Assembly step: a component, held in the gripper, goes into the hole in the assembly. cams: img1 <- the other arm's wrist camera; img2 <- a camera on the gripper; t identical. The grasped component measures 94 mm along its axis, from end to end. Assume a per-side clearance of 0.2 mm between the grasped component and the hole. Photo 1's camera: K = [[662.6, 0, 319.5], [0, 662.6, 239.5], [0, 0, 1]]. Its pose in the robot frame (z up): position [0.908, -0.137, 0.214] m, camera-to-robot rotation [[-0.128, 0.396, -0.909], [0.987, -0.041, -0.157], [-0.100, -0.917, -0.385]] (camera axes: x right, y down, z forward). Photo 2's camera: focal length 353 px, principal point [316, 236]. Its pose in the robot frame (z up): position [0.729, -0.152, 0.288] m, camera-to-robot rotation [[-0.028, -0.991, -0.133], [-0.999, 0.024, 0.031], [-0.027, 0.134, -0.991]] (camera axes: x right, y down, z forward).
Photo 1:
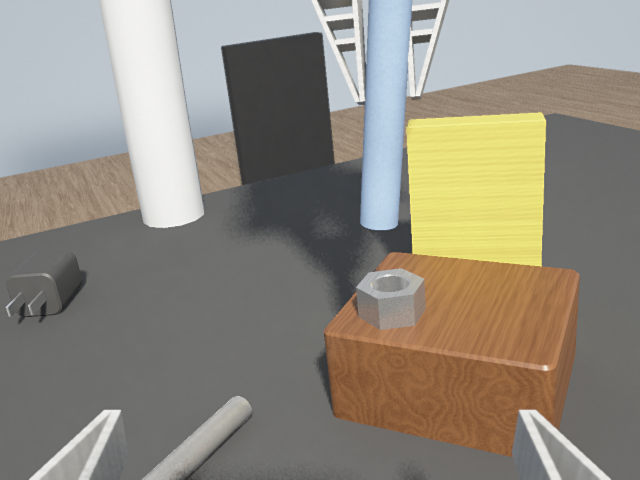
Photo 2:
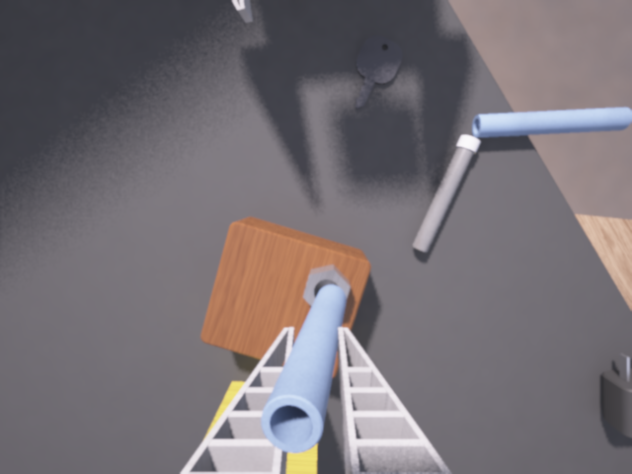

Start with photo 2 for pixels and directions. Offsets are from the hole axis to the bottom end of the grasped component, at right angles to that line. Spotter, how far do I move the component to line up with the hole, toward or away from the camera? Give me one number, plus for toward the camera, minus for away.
-4.8 mm

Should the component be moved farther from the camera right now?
Yes
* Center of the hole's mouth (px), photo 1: [390, 283]
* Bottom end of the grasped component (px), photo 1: [379, 222]
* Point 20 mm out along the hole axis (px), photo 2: [326, 303]
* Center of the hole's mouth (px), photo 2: [326, 292]
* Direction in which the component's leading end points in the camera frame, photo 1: [-0.01, 0.91, 0.41]
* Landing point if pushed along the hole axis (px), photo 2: [330, 283]
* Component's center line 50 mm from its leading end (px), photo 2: [317, 342]

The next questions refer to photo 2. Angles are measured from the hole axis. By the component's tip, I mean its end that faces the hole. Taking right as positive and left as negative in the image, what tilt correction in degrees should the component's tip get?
-6°

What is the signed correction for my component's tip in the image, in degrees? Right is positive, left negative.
-6°
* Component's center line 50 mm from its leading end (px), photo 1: [385, 88]
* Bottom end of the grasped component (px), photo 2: [331, 299]
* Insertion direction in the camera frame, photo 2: [0.03, -0.13, 0.99]
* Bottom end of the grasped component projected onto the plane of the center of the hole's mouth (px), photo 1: [383, 288]
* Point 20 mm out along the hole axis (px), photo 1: [387, 236]

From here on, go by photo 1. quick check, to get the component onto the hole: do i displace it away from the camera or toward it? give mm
away from the camera, 4.7 mm
